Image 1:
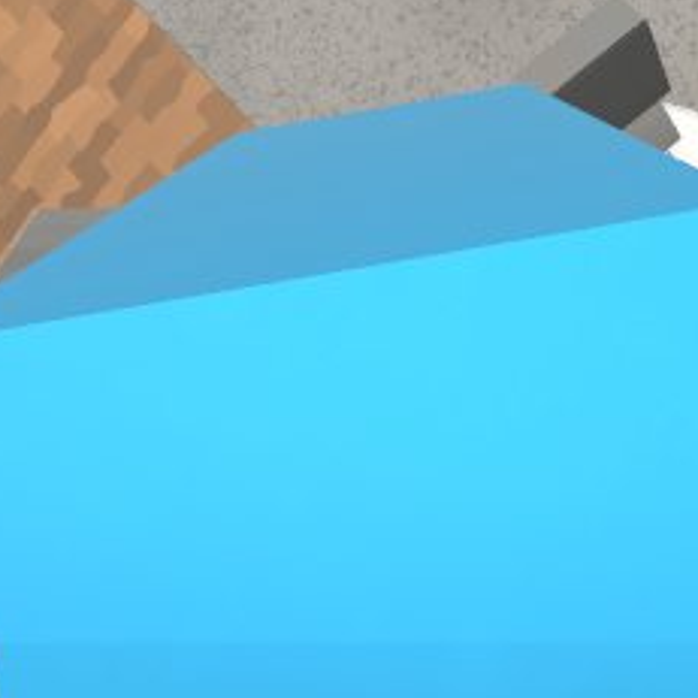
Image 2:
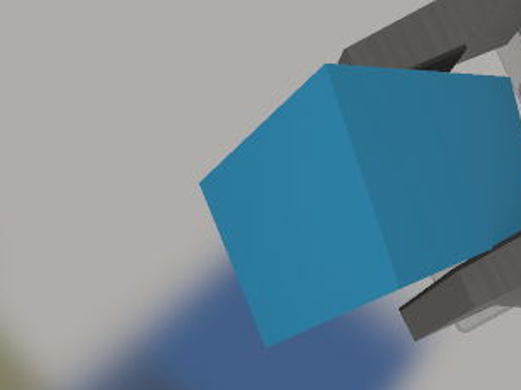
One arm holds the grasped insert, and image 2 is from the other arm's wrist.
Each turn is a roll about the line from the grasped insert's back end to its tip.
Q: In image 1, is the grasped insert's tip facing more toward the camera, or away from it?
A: away
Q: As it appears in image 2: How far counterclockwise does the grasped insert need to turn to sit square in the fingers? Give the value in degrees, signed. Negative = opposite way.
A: 10
